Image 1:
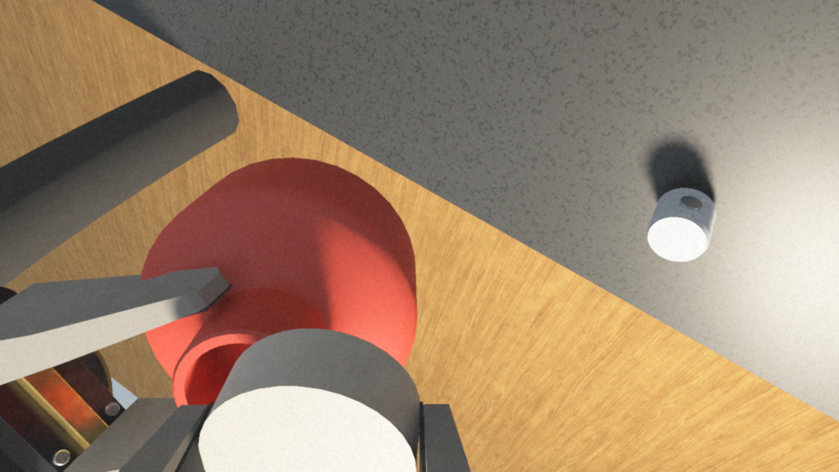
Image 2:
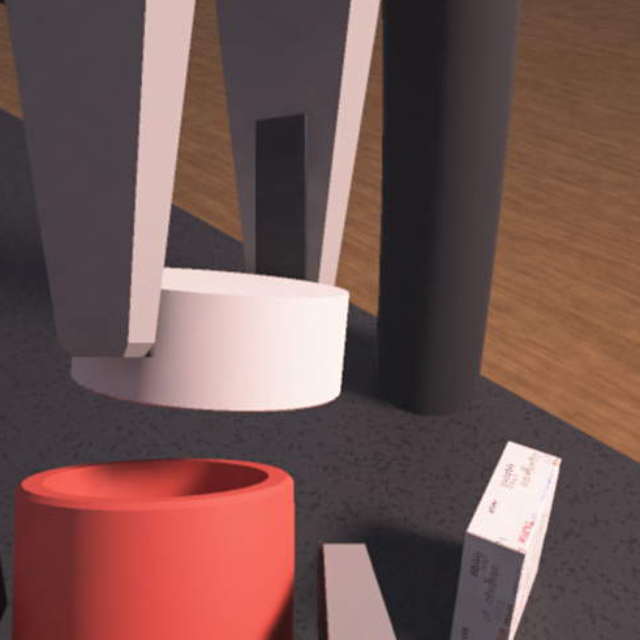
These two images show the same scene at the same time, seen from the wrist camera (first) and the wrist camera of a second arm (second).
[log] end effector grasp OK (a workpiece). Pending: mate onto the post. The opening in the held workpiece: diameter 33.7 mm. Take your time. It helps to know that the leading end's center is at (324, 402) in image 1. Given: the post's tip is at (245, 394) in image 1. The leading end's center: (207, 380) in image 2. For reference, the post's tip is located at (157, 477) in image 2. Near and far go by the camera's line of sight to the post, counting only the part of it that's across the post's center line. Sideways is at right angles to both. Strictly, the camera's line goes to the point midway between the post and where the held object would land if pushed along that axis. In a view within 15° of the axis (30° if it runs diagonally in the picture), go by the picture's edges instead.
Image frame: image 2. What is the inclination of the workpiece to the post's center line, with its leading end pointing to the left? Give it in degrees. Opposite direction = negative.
4
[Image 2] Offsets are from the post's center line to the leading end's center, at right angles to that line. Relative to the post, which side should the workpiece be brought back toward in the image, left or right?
Left
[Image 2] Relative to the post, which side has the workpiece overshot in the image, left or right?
Right
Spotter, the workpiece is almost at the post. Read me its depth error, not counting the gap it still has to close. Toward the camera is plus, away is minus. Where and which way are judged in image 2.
-19 mm
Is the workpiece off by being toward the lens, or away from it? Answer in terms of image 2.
Away from the lens, 19 mm.
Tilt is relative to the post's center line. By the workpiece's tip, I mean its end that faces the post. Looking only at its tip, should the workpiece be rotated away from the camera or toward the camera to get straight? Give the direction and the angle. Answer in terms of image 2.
Toward the camera, 9°
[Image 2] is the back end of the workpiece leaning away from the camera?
no
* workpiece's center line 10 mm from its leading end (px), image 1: (313, 445)
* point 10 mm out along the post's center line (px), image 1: (231, 427)
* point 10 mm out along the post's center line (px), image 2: (158, 391)
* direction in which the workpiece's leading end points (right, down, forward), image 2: [-0.09, 0.99, 0.06]
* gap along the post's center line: 10 mm
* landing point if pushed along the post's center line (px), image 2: (207, 453)
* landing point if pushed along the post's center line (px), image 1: (331, 370)
